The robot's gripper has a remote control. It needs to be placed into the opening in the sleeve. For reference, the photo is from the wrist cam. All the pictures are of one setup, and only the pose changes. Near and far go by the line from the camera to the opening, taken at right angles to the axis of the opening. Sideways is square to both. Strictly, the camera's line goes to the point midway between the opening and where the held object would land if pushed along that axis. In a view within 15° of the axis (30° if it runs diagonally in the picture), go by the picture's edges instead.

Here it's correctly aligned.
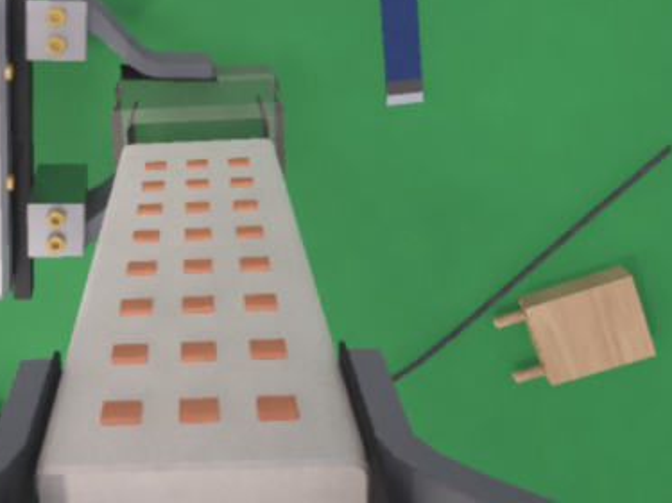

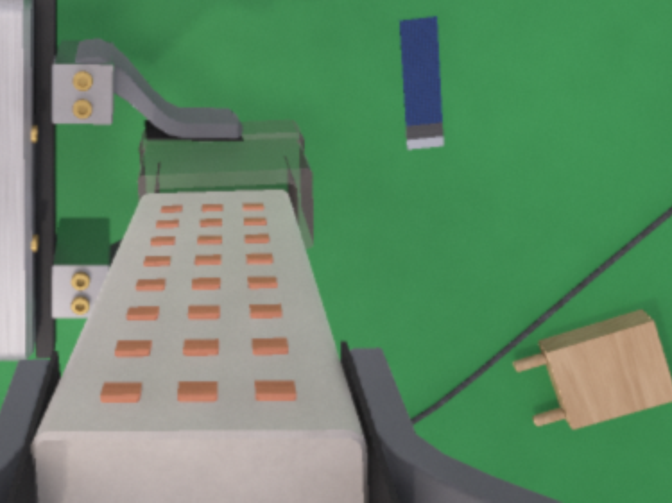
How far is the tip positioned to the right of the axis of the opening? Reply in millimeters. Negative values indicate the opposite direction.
-3
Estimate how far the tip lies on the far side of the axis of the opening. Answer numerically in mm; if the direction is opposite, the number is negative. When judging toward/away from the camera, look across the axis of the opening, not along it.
-3
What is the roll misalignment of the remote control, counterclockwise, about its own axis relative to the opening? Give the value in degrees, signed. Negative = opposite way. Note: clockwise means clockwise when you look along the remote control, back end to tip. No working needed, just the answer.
0
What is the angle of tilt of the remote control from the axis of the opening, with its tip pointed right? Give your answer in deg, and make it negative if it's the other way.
+2

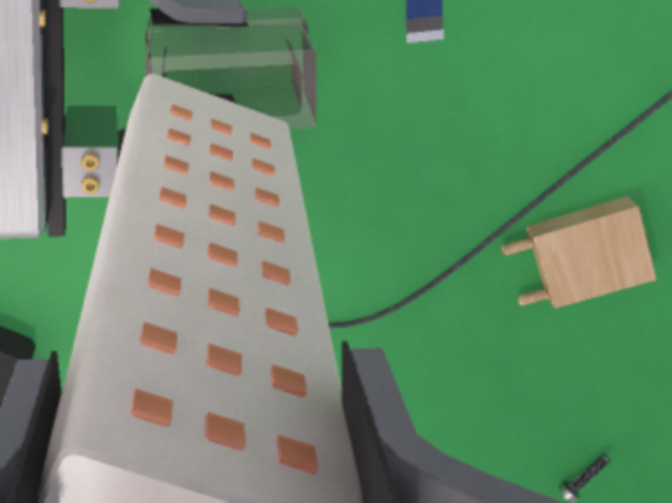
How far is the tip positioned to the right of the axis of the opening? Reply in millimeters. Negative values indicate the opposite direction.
-7
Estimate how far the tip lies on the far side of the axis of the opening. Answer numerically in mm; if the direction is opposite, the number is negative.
-2
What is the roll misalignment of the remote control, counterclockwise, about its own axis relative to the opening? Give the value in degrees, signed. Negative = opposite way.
-24
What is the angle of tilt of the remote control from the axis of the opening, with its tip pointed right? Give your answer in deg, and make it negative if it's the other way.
+2

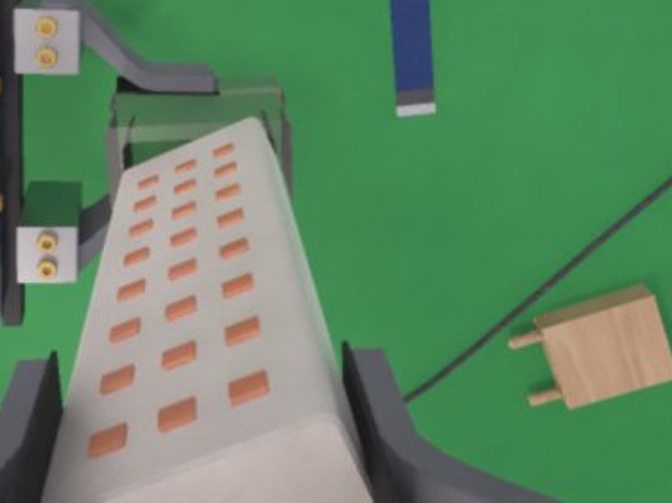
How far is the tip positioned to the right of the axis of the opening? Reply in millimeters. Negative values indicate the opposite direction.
0
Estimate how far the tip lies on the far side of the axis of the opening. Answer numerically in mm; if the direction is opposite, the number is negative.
0
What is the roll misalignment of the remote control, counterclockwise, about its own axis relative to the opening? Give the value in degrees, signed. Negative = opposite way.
+22
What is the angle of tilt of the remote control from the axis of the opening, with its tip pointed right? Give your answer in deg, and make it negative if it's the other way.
0

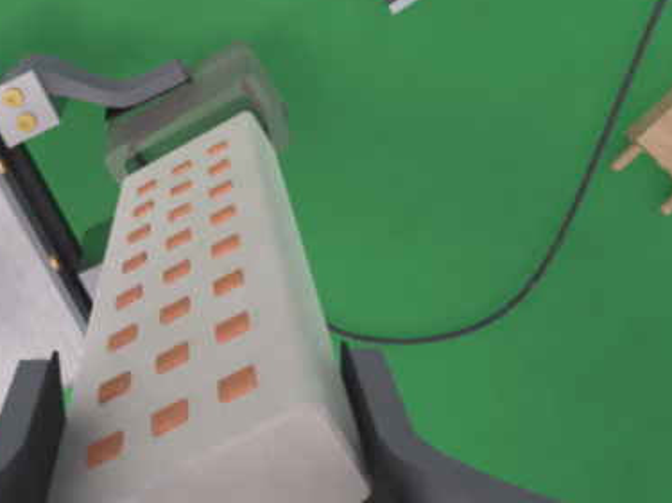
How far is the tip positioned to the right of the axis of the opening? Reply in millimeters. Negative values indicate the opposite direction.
0
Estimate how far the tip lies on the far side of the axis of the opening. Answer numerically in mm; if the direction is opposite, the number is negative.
0
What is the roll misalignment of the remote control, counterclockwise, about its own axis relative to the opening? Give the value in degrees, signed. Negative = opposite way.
0
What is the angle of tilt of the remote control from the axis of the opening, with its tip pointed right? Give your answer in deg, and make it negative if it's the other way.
0

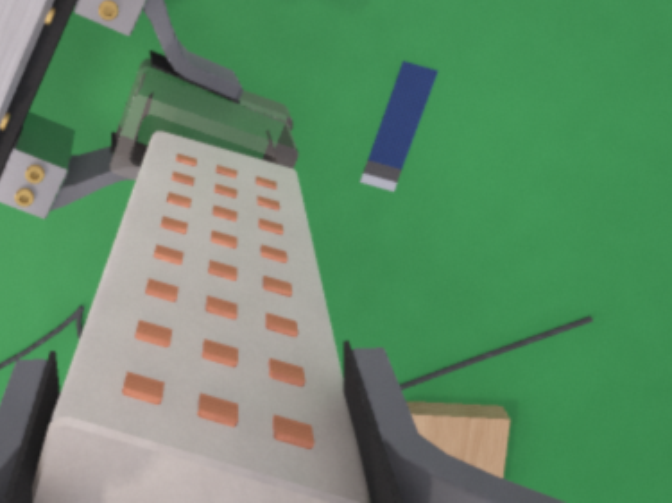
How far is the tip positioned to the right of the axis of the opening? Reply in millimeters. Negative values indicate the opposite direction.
+4
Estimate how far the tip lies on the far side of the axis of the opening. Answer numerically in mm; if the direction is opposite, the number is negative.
-1
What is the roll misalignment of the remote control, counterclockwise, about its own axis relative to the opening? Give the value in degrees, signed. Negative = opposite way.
+4
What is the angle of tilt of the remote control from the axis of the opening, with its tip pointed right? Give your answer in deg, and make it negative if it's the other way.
+2

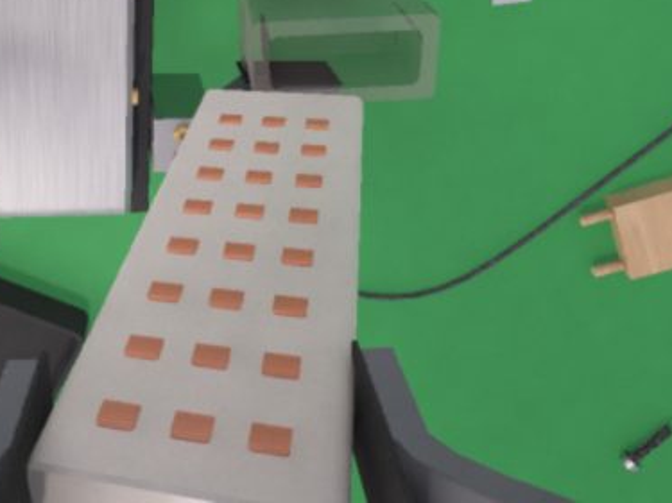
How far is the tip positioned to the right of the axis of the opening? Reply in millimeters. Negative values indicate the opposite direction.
-20
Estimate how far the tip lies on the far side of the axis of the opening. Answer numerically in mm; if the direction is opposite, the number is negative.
+2
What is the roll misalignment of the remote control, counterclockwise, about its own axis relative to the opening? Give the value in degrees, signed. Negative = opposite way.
0
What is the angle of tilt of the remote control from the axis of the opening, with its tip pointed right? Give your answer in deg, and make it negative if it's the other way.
+12
